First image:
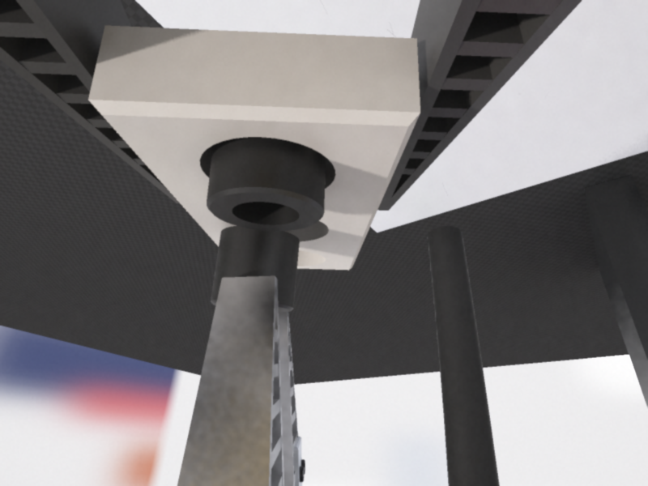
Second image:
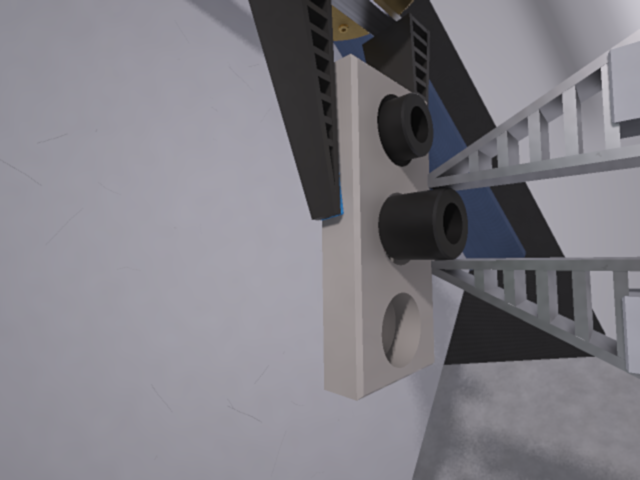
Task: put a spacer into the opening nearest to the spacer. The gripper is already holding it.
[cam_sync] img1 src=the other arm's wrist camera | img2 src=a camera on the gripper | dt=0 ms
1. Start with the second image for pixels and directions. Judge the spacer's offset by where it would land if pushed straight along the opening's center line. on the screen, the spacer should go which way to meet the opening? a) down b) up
a
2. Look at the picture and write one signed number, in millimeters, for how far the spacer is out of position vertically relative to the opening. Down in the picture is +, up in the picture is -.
-0.6 mm
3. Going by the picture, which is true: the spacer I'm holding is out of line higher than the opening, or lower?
higher
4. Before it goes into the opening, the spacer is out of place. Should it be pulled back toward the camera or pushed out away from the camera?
Pushed out
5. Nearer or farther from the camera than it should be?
nearer
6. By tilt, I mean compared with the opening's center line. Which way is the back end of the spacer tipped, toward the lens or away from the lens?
Toward the lens
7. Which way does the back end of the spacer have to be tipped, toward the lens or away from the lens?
Away from the lens
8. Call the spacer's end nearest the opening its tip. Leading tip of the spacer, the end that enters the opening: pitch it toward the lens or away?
Toward the lens
